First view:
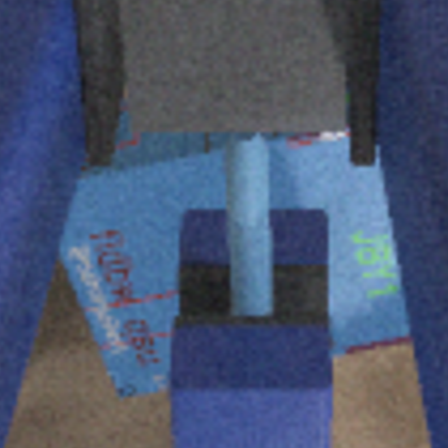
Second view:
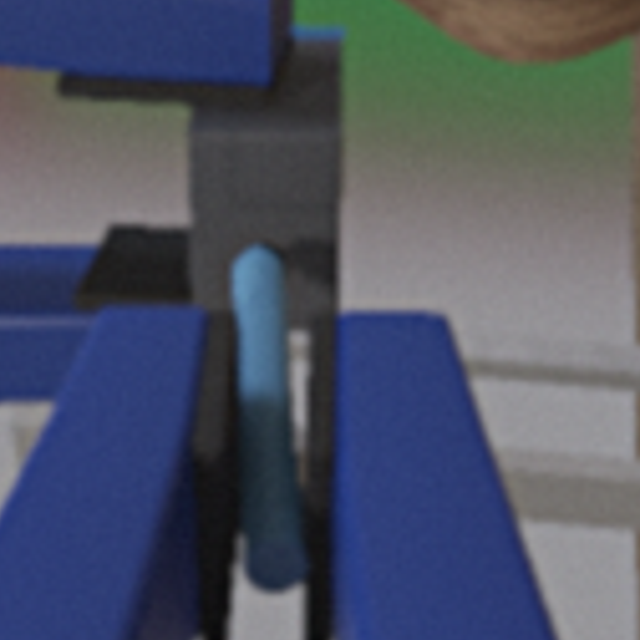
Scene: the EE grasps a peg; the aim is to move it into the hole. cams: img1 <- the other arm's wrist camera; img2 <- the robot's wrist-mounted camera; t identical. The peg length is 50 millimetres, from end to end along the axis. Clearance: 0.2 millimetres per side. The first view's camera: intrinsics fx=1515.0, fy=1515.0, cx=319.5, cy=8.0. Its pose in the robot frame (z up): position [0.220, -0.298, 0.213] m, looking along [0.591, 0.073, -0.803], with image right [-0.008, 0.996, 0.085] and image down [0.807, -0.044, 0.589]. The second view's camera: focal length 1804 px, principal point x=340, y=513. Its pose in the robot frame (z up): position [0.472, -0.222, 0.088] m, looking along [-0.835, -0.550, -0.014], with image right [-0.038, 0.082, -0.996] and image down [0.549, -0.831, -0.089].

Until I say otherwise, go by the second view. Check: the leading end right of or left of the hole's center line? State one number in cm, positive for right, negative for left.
-0.07
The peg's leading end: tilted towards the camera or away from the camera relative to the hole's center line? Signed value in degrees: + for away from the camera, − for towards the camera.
1
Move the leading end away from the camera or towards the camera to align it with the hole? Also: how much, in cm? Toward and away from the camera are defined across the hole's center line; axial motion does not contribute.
0.36 cm away
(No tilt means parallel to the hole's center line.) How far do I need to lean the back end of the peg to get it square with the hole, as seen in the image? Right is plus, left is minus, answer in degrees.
-4°
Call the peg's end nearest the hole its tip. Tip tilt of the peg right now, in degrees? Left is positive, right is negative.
+4°
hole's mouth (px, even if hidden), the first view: x=207, y=87
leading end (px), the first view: x=245, y=131
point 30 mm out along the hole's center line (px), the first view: x=216, y=289
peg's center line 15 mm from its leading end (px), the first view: x=248, y=227
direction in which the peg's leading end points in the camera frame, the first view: [0.00, -0.74, -0.67]
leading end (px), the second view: x=258, y=259
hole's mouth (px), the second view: x=264, y=268
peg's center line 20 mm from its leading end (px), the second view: x=263, y=363
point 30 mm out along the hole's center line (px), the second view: x=249, y=429
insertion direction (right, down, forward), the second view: [0.01, -0.55, 0.83]
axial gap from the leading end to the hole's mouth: 0.58 cm
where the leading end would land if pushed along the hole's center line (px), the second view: x=261, y=233
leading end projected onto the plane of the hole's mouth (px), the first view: x=243, y=89
